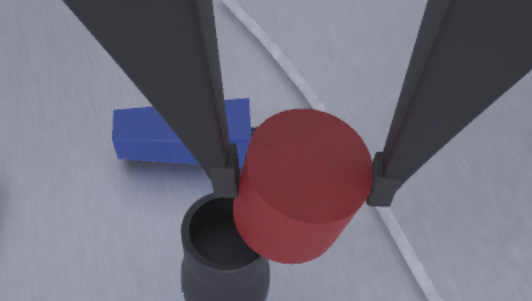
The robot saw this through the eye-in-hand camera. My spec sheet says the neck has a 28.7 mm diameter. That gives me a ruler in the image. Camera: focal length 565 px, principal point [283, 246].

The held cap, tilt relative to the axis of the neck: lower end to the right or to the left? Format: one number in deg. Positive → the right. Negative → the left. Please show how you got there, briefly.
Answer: Lower end at [287, 212]
30 mm back along its center line: [310, 165]
If it were straight, that would be at [299, 161]
The difference has a component of 11.2 px to the right
At about 3.82 px/mm, that's 11.2 / 3.82 = 2.9 mm
Its top leans asin(2.9 / 30) = 6° that way, so its lower end points to the left
Answer: -6

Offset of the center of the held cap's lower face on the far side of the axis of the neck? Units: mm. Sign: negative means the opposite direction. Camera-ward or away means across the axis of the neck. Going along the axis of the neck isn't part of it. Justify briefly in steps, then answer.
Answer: Lower end at [287, 212], neck at [226, 229]
Gap along the axis ≈ 7.7 mm
Pushed straight on, it lands at [285, 223]
Its miss has a component of 13.8 px further from the camera
Scale that way ≈ 2.82 px/mm
Offset = 13.8 / 2.82 = 4.9 mm
Answer: 4.9

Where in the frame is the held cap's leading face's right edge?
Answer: [340, 221]

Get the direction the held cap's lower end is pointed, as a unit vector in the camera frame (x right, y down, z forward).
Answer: [-0.19, 0.36, 0.91]

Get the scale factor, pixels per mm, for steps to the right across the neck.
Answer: 3.2

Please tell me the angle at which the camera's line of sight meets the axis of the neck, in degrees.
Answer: 25°

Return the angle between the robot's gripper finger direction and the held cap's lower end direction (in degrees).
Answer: 10°

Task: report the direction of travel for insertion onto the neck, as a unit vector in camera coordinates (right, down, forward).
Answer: [-0.10, 0.39, 0.91]
